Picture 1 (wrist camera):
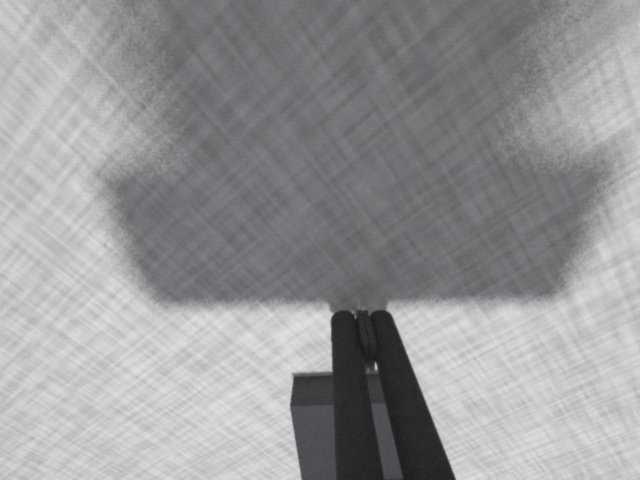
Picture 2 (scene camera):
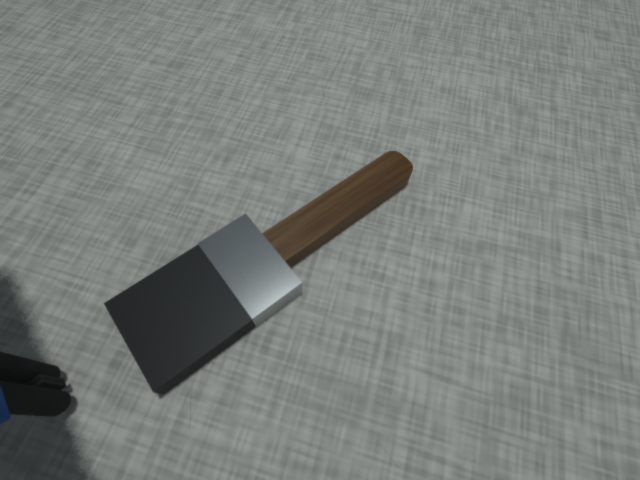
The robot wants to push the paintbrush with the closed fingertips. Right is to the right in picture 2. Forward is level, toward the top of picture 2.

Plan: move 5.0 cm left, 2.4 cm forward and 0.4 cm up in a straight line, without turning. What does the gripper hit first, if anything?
Nothing
